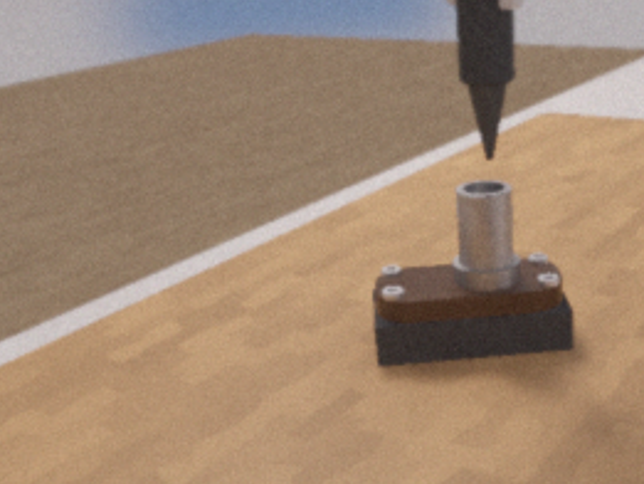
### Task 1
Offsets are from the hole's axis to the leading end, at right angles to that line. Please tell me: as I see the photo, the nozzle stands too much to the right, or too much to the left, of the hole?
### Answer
Too much to the right
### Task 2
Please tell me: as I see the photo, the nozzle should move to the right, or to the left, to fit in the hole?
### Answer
To the left
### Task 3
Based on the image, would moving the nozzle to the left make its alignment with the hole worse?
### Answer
No
